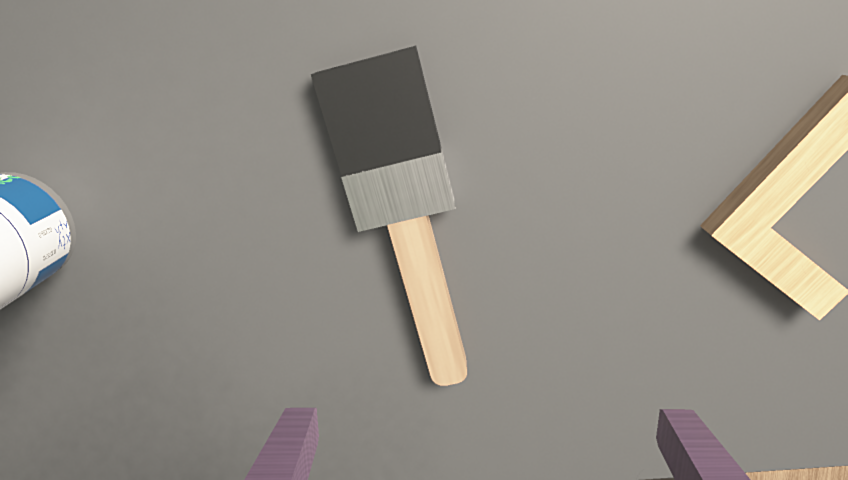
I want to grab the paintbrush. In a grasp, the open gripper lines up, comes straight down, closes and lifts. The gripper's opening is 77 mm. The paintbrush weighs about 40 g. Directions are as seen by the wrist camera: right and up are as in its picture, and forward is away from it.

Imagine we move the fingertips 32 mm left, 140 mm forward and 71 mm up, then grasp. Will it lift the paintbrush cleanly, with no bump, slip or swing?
Yes
